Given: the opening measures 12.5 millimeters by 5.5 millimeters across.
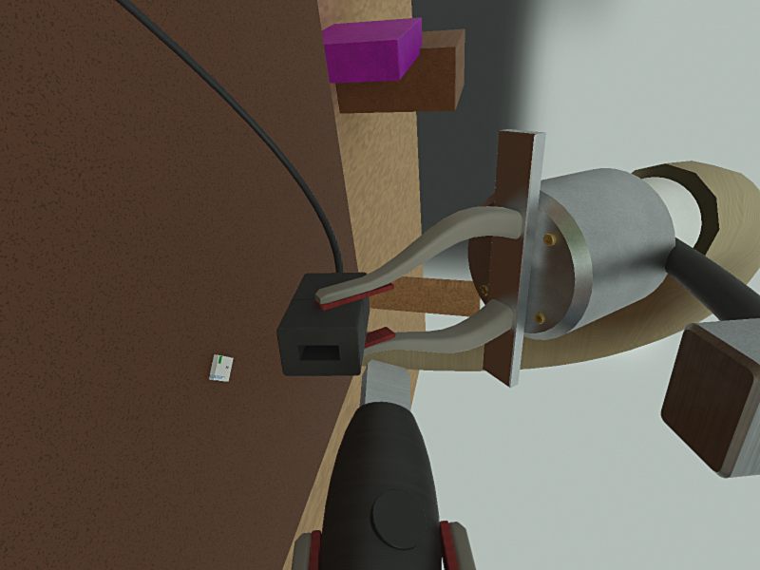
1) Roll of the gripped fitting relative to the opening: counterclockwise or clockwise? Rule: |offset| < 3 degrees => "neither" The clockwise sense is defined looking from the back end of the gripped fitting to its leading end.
Clockwise

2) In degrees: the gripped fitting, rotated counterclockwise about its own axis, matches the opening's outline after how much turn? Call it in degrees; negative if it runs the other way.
21

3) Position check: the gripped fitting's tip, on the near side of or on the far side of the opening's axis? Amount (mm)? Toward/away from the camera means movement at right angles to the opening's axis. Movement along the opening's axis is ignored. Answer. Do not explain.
Near side, 4.5 mm

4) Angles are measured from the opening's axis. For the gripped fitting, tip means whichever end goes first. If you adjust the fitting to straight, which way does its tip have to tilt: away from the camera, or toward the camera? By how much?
Away from the camera, 10 degrees

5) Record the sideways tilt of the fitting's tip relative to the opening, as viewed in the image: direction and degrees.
Left, 3°

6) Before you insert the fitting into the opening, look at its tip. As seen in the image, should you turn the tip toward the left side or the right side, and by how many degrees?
The right side, 3 degrees

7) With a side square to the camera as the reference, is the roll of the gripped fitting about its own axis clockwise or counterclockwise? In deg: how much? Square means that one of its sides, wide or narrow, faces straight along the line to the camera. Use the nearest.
Clockwise, 18 degrees

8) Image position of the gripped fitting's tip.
(385, 368)

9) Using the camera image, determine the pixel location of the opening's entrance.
(319, 353)

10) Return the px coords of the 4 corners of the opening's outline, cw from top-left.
(297, 345), (338, 345), (340, 360), (299, 360)

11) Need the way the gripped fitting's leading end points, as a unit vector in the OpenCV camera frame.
[0.03, -0.59, 0.81]

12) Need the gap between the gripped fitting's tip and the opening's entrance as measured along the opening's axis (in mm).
8.3 mm

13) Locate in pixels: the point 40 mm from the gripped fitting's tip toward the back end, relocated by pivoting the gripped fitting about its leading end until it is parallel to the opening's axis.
(378, 485)

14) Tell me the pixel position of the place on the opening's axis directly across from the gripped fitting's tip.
(314, 369)

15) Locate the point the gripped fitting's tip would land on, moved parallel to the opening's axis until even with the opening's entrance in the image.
(386, 352)
